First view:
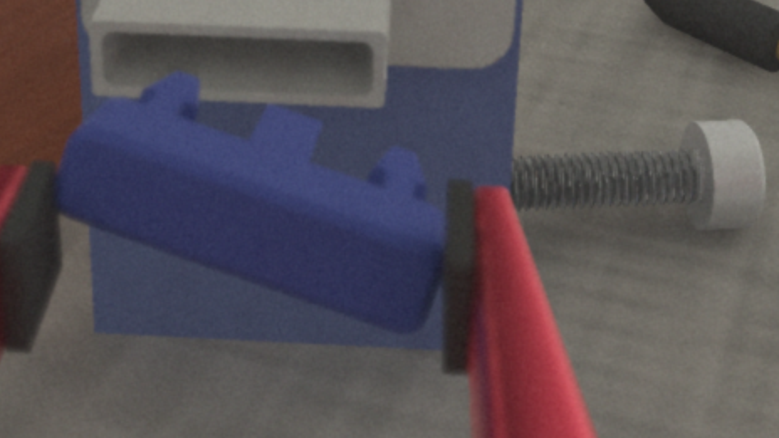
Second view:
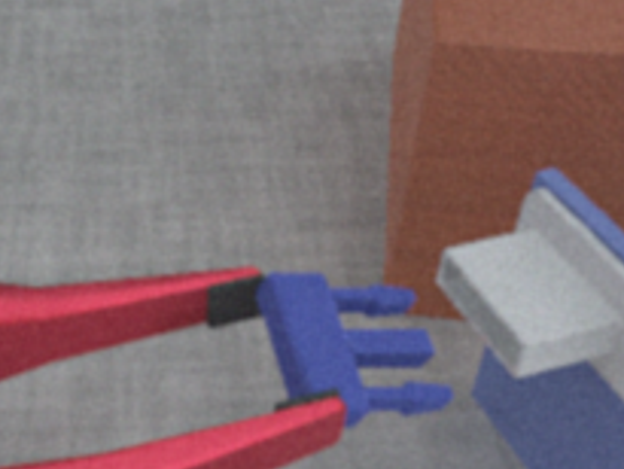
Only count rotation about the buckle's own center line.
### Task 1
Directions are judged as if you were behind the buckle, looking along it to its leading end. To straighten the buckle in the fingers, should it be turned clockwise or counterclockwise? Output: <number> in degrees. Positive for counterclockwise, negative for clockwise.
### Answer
17
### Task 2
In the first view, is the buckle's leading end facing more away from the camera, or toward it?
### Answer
Away
